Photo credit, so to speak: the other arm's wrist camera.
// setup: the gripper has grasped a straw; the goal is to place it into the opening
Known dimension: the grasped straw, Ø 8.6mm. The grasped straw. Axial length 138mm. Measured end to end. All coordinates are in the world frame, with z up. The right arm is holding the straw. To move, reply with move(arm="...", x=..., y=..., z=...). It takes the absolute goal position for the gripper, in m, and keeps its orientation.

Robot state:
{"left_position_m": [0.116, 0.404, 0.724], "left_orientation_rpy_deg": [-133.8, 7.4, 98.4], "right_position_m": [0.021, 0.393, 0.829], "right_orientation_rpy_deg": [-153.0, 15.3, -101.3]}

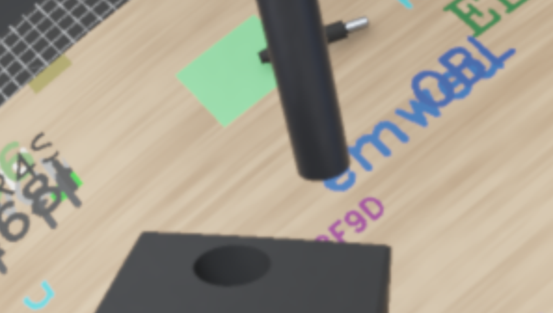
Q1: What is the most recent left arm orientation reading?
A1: [-133.8, 7.4, 98.4]
